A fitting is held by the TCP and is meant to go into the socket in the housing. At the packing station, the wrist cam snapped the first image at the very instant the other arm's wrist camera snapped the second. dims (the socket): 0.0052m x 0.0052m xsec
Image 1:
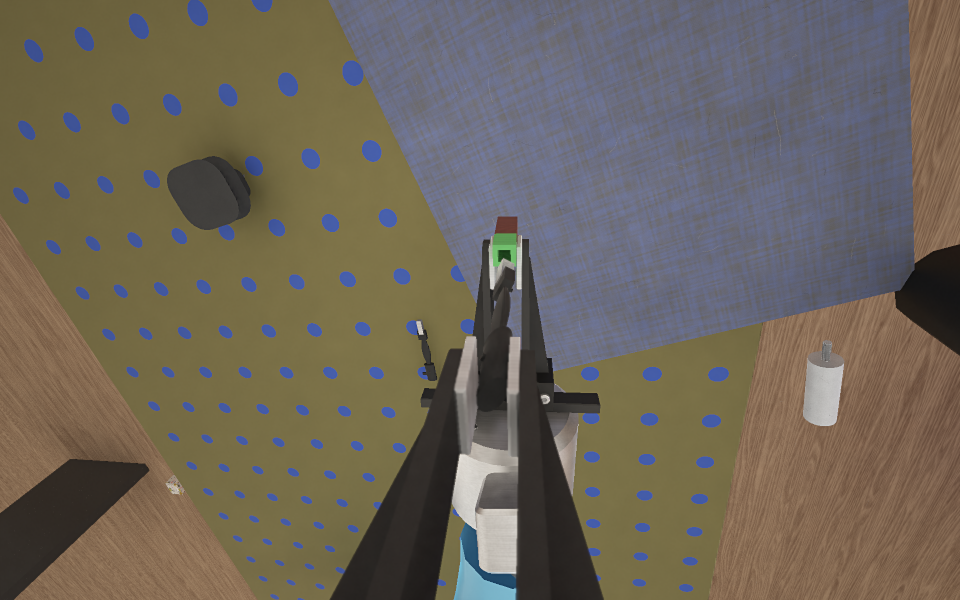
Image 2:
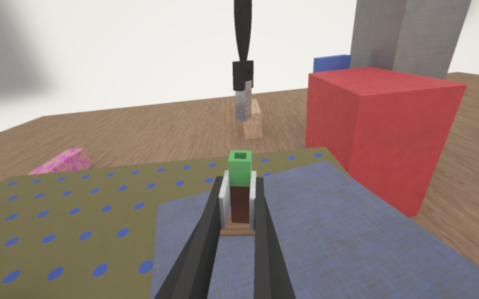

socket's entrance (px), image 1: [504, 255]
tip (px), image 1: [505, 265]
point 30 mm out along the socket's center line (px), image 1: [499, 291]
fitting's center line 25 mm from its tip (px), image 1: [502, 296]
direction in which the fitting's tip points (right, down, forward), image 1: [0.10, -0.45, 0.89]
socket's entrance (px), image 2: [240, 155]
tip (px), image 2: [243, 119]
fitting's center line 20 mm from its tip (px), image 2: [243, 65]
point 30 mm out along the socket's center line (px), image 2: [238, 82]
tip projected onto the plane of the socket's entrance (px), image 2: [244, 152]
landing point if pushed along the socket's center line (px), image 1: [507, 249]
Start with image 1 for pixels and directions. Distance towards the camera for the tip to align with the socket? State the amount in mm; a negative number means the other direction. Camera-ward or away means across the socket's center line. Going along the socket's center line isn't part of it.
-3
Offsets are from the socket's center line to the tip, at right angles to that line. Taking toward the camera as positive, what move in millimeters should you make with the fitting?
-3 mm
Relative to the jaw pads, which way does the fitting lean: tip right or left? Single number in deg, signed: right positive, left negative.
0.0
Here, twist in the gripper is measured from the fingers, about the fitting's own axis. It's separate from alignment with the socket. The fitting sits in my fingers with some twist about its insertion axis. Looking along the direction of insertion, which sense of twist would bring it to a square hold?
Counterclockwise
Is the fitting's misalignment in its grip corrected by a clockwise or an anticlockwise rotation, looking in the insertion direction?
Anticlockwise
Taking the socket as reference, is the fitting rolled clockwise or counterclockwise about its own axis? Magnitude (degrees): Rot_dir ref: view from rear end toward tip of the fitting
28.3° clockwise
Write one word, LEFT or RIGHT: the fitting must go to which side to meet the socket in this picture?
LEFT
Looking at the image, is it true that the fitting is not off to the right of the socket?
No
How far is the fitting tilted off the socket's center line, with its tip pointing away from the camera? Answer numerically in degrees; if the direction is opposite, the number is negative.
2.6
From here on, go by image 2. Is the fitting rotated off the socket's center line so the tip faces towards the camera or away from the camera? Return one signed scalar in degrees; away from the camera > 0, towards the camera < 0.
-2.5
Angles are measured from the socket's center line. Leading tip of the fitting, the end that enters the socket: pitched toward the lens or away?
Toward the lens
